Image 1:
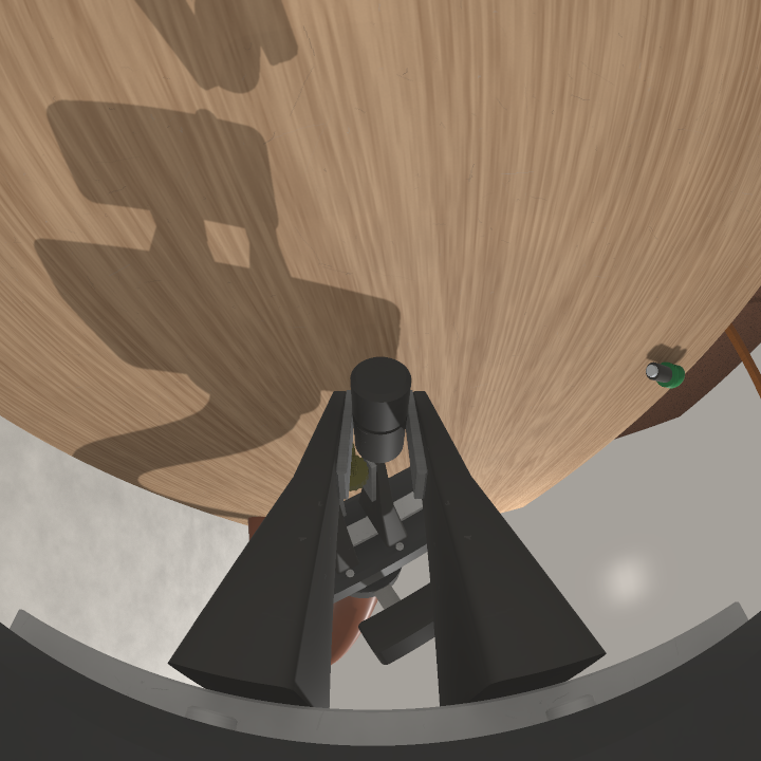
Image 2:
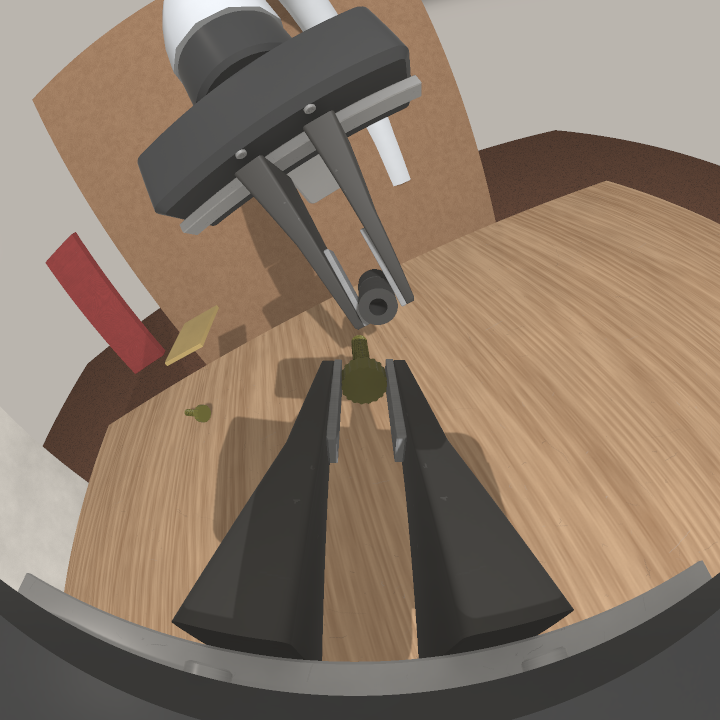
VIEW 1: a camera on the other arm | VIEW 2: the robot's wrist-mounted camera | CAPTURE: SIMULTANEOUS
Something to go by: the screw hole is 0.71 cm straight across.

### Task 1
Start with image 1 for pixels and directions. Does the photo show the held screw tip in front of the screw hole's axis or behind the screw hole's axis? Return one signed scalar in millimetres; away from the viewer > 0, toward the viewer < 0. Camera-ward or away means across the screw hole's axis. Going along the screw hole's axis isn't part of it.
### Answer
+5.2

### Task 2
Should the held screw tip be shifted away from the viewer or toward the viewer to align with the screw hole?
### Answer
Toward

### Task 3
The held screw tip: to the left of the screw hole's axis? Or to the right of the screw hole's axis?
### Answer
Left

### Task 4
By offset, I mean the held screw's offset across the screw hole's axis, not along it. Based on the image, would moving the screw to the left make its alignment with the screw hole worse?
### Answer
Yes

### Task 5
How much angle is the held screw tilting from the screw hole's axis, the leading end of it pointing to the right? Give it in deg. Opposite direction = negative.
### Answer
-1
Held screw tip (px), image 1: x=346, y=447
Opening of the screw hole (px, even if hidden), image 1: x=379, y=441
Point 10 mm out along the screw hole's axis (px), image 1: x=378, y=457
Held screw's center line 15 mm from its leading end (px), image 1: x=349, y=464
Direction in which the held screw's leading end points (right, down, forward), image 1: [0.00, -0.60, -0.80]
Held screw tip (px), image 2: x=359, y=341
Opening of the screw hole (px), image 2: x=378, y=307
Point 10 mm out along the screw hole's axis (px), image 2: x=379, y=316
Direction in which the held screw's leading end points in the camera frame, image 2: [-0.06, -0.56, 0.83]
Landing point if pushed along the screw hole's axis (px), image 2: x=358, y=329
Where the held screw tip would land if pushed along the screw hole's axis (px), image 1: x=344, y=429

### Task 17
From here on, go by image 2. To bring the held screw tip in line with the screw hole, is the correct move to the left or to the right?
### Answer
Right

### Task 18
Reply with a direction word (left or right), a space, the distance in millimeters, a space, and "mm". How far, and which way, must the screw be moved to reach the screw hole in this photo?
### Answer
right 8.3 mm
